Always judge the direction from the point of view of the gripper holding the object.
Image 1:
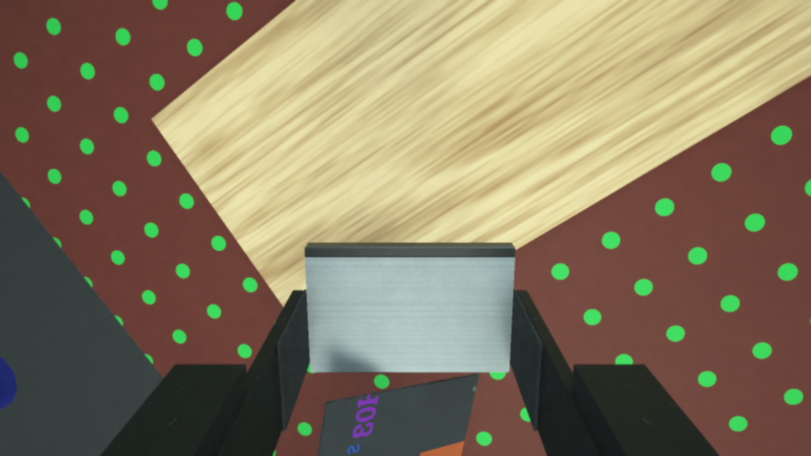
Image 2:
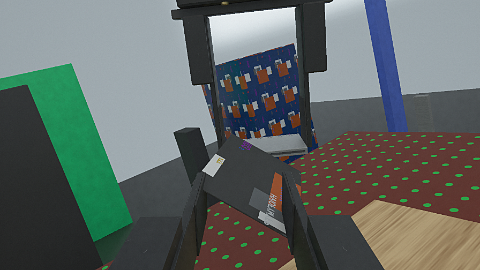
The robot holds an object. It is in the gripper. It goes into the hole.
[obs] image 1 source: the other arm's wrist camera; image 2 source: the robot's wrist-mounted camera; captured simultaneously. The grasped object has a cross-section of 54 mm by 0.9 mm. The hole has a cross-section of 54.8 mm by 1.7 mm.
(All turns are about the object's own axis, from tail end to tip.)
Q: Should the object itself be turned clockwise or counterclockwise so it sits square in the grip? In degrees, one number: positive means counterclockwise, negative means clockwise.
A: 28
